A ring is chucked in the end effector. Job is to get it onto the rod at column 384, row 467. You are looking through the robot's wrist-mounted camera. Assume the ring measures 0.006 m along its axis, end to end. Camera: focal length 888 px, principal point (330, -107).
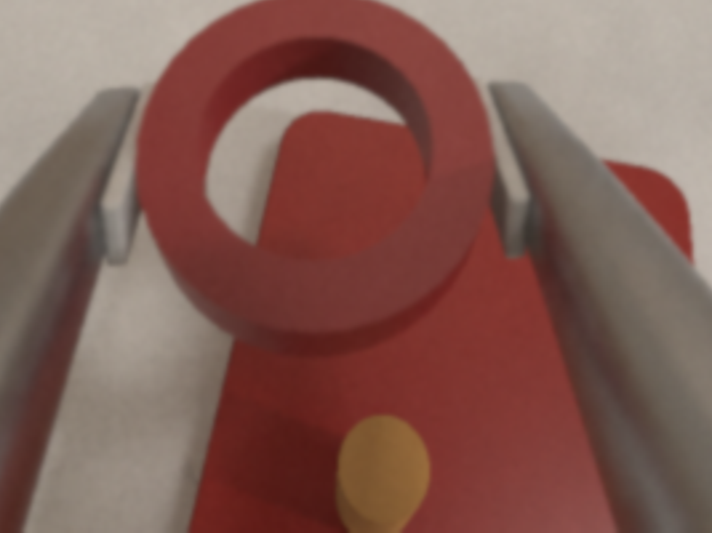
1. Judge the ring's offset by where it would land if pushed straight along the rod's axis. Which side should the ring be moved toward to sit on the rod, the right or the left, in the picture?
right
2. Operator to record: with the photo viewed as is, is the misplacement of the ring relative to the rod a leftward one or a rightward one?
Leftward
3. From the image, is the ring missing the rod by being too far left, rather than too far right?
Yes
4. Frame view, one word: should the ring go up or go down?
down
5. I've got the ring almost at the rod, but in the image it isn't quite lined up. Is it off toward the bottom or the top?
top
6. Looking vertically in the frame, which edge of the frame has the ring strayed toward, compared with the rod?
The top edge
